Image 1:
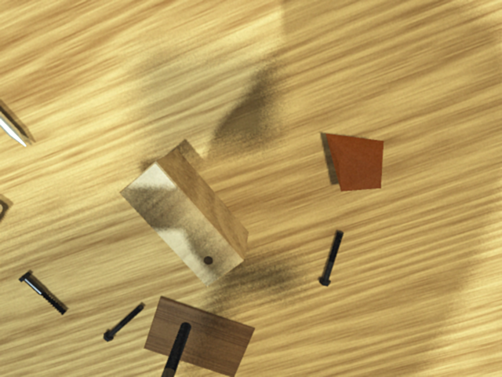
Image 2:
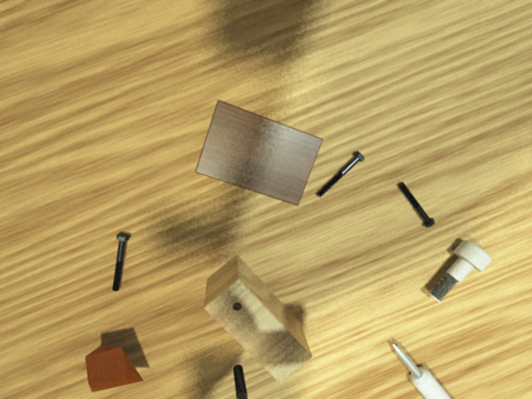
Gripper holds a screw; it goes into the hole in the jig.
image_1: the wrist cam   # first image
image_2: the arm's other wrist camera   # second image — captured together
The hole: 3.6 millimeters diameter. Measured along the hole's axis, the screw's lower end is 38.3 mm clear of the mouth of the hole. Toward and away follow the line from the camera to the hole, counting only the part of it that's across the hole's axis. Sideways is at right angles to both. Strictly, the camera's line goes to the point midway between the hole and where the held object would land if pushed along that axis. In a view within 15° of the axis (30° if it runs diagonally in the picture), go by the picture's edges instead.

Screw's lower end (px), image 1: (186, 325)
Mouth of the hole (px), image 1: (208, 260)
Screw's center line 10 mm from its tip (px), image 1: (174, 356)
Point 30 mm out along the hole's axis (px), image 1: (190, 307)
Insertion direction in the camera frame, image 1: [0.04, -0.29, 0.96]
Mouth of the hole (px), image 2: (237, 306)
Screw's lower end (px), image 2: (237, 368)
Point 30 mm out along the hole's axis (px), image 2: (239, 351)
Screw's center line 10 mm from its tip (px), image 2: (240, 387)
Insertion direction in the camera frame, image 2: [-0.12, -0.23, 0.97]
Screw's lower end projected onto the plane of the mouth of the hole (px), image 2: (235, 306)
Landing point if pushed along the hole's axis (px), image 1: (210, 260)

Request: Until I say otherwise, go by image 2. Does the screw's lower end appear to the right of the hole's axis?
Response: No

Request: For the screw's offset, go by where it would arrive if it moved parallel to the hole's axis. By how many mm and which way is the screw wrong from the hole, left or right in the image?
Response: 1 mm left

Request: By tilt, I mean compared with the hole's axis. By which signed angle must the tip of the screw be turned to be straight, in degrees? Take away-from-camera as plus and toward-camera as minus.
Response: -8°

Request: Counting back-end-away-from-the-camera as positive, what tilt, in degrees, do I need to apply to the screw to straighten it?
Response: 8 degrees

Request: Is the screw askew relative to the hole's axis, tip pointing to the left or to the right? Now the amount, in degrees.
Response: 3° left

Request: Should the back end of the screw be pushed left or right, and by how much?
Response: Left, 3°
